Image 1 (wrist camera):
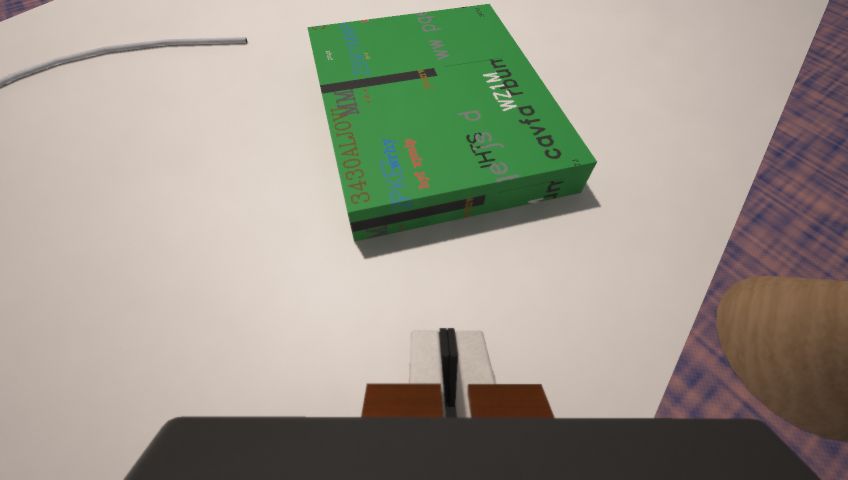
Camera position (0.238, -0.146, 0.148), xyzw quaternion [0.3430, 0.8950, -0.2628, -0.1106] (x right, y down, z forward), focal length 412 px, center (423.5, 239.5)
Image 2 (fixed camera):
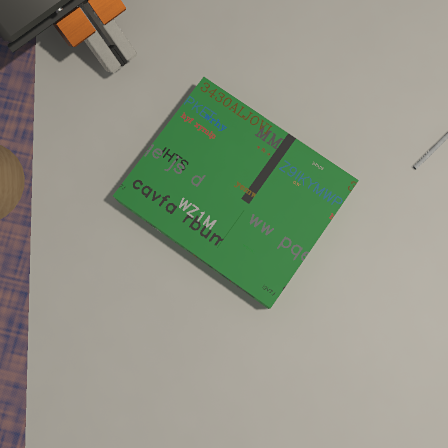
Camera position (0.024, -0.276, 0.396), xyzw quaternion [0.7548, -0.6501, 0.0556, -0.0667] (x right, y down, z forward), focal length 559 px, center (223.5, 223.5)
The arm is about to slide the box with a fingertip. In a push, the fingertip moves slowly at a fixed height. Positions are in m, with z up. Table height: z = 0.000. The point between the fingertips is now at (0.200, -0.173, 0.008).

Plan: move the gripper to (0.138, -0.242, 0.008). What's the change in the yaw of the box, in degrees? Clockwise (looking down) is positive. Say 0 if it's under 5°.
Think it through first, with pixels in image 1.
The push goes from (445, 352) to (438, 157).
In image 1, it goes mostly up.
The center of mass is at (432, 103).
The push's line passes through the center of mass.
Pushing up, through the center of mass, slides it with almost no turn.
Answer: 0

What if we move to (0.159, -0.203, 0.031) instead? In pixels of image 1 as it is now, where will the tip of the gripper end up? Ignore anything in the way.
(471, 198)

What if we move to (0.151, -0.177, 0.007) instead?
(526, 263)

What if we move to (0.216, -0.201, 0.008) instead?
(359, 325)

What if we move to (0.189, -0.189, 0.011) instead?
(437, 297)

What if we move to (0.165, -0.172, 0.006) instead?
(512, 294)

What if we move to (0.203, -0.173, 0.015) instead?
(440, 352)

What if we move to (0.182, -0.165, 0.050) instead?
(521, 280)
